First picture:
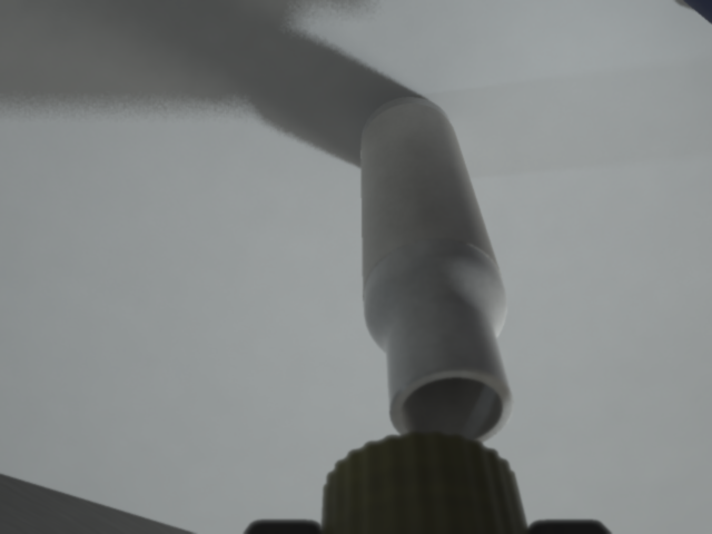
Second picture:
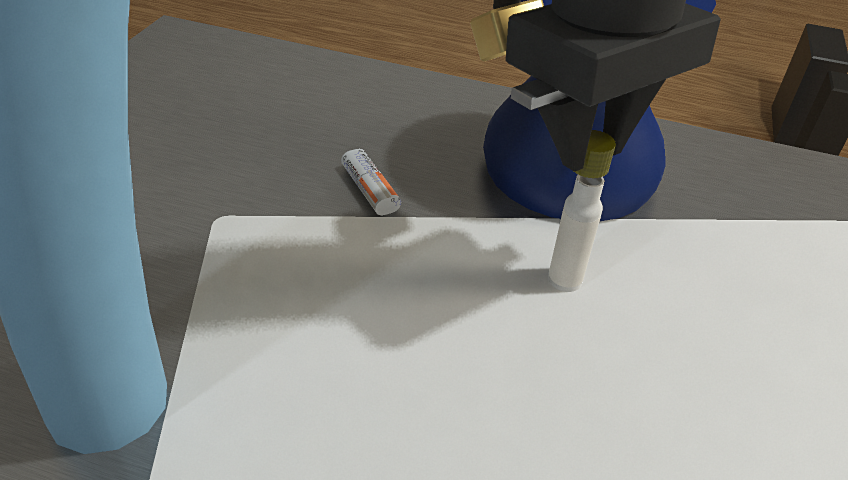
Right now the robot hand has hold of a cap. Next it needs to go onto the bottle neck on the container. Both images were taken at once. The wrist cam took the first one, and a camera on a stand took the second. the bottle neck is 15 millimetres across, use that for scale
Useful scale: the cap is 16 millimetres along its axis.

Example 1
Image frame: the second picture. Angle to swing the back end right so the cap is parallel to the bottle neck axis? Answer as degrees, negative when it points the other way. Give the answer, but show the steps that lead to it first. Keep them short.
Leading end at (589, 166)
10 mm back along its center line: (592, 150)
If it were straight, that would be at (592, 150)
The difference has a component of 0.0 px left
At about 1.97 px/mm, that's 0.0 / 1.97 = 0.0 mm
Its back end leans asin(0.0 / 10) = 0° that way
Answer: 0
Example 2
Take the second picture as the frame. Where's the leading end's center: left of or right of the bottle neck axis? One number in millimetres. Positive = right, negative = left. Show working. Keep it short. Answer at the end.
Leading end at (589, 166), bottle neck at (590, 178)
Gap along the axis ≈ 10.3 mm
Pushed straight on, it lands at (585, 182)
Its miss has a component of 4.3 px left
Scale that way ≈ 1.9 px/mm
Offset = 4.3 / 1.9 = 2.3 mm
Answer: -2.3
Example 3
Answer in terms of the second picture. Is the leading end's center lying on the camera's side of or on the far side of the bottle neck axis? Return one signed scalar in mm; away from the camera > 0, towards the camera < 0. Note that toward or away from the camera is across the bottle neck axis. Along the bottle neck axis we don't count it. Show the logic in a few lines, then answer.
The second picture: leading end at (589, 166), bottle neck at (590, 178)
The first picture: leading end at (419, 493), bottle neck at (451, 412)
Let g be the gap along the axis, d the offset away from the second picture's camera, and s the offset to the right in the second picture
s ≈ -2.3 mm
In the second picture it looks 6.0 mm out along the axis: 0.82 g + 0.58 d = 6.0
In the first picture it looks -4.8 mm across the axis (right is positive): 0.89 d + 0.45 s = -4.8
Solving: g = 10.3 mm, d = -4.2 mm
Answer: -4.2
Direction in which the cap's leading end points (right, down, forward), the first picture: [0.00, -0.59, 0.81]
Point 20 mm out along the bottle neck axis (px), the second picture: (598, 148)
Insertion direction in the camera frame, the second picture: [-0.06, 0.74, 0.67]
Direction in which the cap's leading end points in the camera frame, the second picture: [-0.06, 0.74, 0.67]
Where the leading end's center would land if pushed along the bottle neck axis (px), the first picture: (412, 417)
